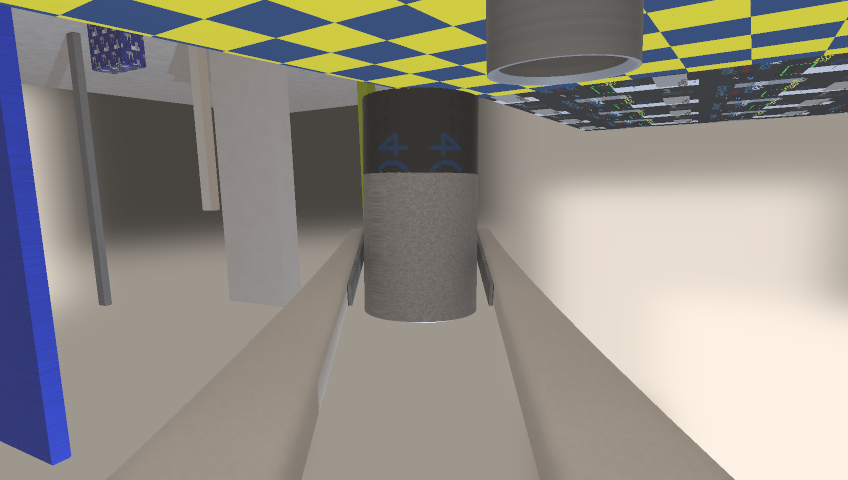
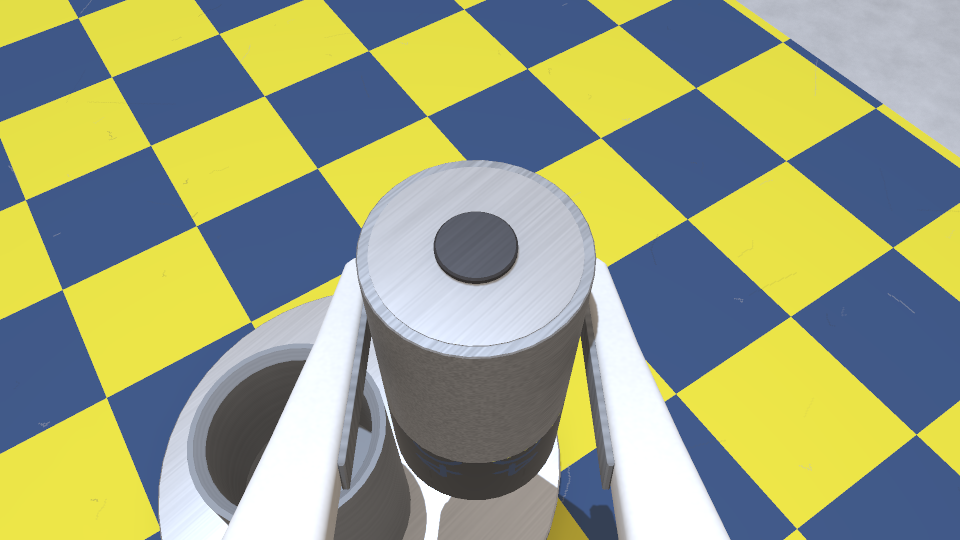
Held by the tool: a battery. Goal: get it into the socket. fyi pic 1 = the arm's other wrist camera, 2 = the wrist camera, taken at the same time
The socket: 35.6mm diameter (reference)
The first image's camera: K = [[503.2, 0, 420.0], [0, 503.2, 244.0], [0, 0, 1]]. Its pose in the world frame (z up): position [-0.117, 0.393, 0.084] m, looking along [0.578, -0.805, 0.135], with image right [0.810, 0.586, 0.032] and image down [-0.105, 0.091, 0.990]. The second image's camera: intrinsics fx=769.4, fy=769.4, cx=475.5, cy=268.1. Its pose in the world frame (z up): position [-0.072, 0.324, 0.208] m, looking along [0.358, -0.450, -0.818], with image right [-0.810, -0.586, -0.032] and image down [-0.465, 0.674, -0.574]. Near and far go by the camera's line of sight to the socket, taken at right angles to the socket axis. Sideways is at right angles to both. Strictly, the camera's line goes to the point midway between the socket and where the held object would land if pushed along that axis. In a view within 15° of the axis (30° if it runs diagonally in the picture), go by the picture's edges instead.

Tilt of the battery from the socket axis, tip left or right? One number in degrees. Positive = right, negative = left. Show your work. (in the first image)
Tip at [420, 98]
50 mm back along its center line: [420, 272]
If it were straight, that would be at [425, 271]
The difference has a component of 4.5 px left
At about 3.35 px/mm, that's 4.5 / 3.35 = 1.3 mm
Its rear end leans asin(1.3 / 50) = 1° that way, so its tip points right
So: 1
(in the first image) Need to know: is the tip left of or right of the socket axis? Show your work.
Tip at [420, 98], socket at [561, 72]
Gap along the axis ≈ 6.2 mm
Pushed straight in, it lands at [419, 76]
Its miss has a component of 141.9 px left
Scale that way ≈ 3.57 px/mm
Offset = 141.9 / 3.57 = 39.7 mm
So: Left
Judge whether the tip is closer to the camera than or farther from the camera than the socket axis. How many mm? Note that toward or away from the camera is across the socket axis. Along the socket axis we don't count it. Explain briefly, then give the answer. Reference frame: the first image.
The first image: tip at [420, 98], socket at [561, 72]
The second image: tip at [475, 419], socket at [287, 429]
Let g be the gap along the axis, d the offset away from the first image's camera, and s the offset to the right in the first image
s ≈ -39.7 mm
In the first image it looks 4.0 mm out along the axis: 0.98 g + 0.18 d + 0.02 s = 4.0
In the second image it looks -18.0 mm out along the axis: 0.46 g + 0.79 d + 0.39 s = -18.0
Solving: g = 6.1 mm, d = -6.8 mm
So: Closer, 6.8 mm
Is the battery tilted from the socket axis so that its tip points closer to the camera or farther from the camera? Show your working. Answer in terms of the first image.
If it were straight, the battery would be seen about 82° from end-on
It's seen about 80° from end-on
Its rear end leans 82 - 80 = 2° closer to the camera, so its tip points farther from the camera
So: Farther
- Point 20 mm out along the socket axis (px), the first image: [561, 143]
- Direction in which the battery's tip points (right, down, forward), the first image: [0.00, -0.99, -0.10]
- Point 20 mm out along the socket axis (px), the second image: [262, 387]
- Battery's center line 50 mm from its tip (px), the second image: [475, 291]
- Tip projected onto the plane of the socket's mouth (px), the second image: [476, 431]
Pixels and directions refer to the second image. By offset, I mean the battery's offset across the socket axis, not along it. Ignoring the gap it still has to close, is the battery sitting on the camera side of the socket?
Yes
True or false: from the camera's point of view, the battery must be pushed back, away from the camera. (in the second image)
True
